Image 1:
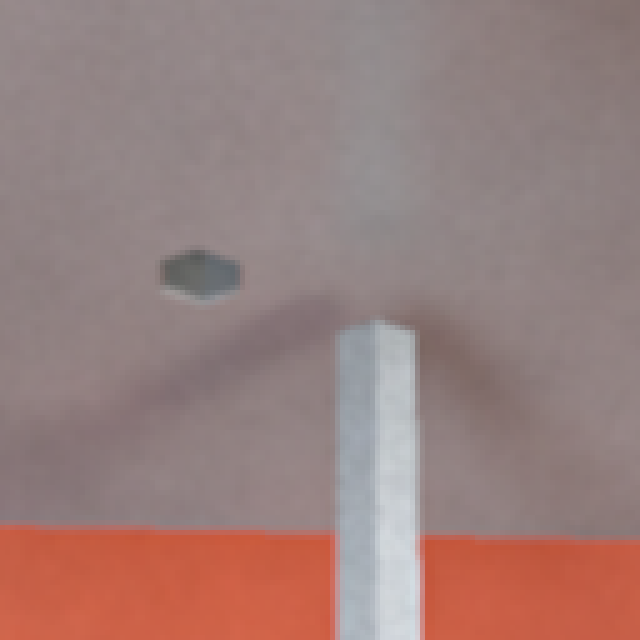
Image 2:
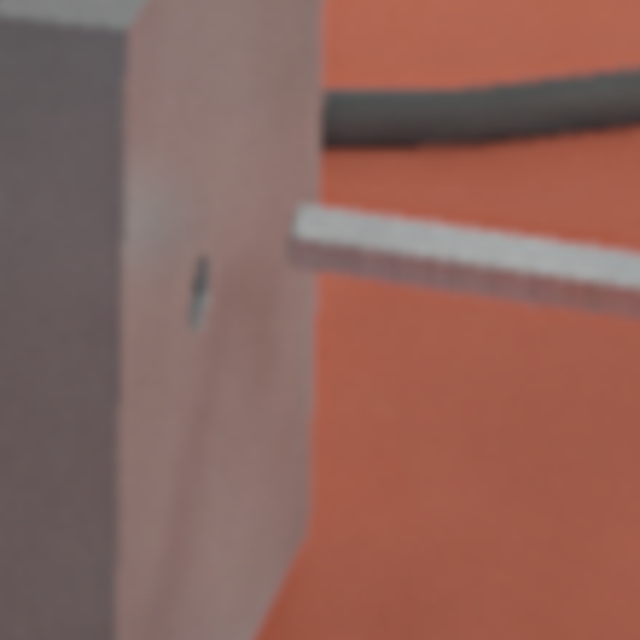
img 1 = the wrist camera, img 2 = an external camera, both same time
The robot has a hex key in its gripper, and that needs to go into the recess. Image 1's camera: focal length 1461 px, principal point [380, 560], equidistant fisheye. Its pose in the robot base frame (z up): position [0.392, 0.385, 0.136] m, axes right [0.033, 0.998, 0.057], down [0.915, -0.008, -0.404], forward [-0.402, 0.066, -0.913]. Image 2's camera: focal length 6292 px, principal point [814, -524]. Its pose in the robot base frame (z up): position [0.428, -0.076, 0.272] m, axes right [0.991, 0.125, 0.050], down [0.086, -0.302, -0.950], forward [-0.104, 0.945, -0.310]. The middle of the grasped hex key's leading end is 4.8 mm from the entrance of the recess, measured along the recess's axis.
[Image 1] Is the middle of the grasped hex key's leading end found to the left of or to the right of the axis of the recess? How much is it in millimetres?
Right, 12.6 mm
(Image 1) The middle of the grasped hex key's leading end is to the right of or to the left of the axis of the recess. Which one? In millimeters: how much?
Right, 12.6 mm
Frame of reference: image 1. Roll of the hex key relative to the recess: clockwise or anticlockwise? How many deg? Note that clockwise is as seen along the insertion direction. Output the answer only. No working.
Anticlockwise, 3°
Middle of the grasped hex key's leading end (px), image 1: [376, 338]
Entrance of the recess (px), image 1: [200, 277]
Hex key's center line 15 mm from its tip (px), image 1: [377, 537]
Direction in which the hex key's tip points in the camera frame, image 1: [-0.01, -0.93, 0.37]
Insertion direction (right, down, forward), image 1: [0.00, -0.91, 0.40]
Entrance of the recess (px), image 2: [199, 293]
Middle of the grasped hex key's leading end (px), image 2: [294, 236]
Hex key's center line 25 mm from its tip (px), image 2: [591, 280]
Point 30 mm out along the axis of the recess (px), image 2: [563, 336]
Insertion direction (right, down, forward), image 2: [-0.99, -0.10, 0.14]
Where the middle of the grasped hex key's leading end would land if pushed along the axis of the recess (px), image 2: [238, 230]
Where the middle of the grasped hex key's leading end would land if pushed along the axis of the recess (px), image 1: [376, 282]
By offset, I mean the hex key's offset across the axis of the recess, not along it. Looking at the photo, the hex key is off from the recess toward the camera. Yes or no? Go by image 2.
No
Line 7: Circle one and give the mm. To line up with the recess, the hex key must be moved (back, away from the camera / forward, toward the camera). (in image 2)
Forward, toward the camera, 11.3 mm
